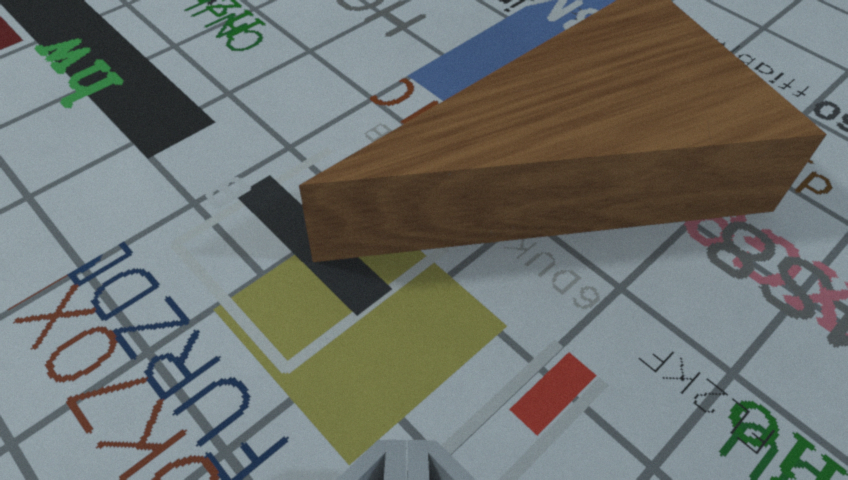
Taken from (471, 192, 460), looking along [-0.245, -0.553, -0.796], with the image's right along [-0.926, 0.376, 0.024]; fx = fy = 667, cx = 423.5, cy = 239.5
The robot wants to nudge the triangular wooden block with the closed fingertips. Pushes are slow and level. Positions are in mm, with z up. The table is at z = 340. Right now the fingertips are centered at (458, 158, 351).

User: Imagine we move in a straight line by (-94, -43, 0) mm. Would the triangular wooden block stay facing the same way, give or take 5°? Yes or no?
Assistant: No
